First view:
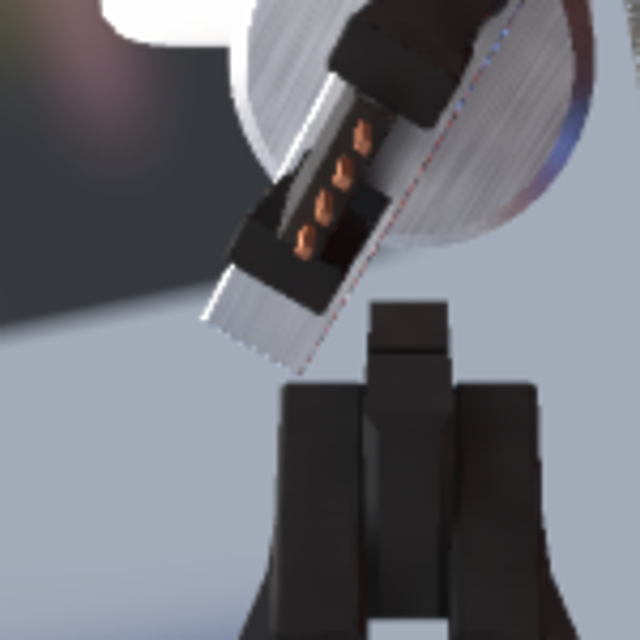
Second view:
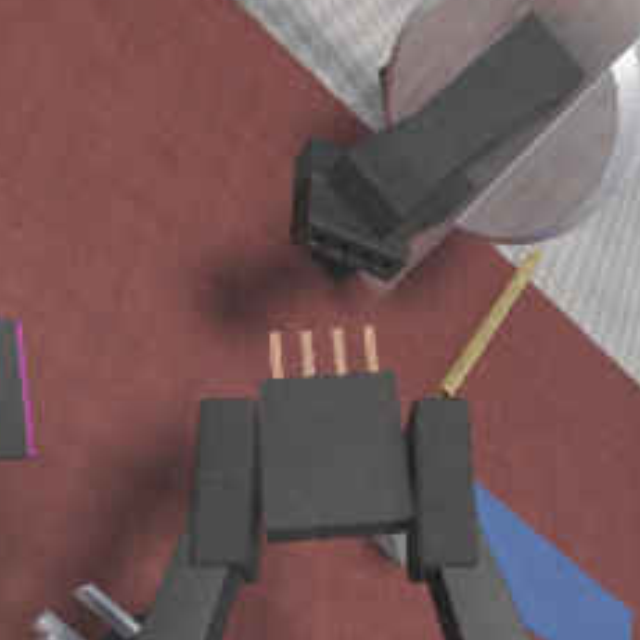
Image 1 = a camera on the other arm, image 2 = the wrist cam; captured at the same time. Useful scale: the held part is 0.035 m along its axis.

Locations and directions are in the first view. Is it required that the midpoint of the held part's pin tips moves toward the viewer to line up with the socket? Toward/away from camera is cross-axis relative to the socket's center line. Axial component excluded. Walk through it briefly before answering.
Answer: The first view: tip at (333, 200), socket at (408, 396)
The second view: tip at (321, 332), socket at (351, 253)
Let g be the gap along the axis, d the offset away from the first view's camera, and s the offset to the right in the first view
s ≈ -10.2 mm
In the first view it looks 24.2 mm out along the axis: 0.5 g - 0.87 d - 0.07 s = 24.2
In the second view it looks 12.4 mm out along the axis: 0.75 g + 0.29 d + 0.59 s = 12.4
Solving: g = 28.6 mm, d = -10.5 mm
Answer: no

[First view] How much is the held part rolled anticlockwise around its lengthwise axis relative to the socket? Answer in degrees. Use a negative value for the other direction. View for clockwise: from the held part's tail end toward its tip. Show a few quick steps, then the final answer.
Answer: Across its tip, its midline runs from (328, 197) to (338, 203)
Matched to the socket, that would run from (327, 200) to (339, 200)
So it's rolled about 30° anticlockwise
Answer: 30

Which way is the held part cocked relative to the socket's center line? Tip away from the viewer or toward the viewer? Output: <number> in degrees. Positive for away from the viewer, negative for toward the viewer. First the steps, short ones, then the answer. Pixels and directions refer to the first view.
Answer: Tip at (333, 200)
30 mm back along its center line: (339, 145)
If it were straight, that would be at (344, 127)
The difference has a component of 17.6 px away from the viewer
At about 6.75 px/mm, that's 17.6 / 6.75 = 2.6 mm
Its tail end leans asin(2.6 / 30) = 5° that way, so its tip points toward the viewer
Answer: -5
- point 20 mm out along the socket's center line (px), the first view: (408, 315)
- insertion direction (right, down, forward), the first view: [-0.02, 0.52, -0.86]
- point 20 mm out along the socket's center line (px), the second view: (351, 337)
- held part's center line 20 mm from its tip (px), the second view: (331, 441)
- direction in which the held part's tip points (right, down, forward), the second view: [-0.08, -0.89, 0.44]
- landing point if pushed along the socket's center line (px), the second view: (323, 201)
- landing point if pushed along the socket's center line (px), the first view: (317, 299)
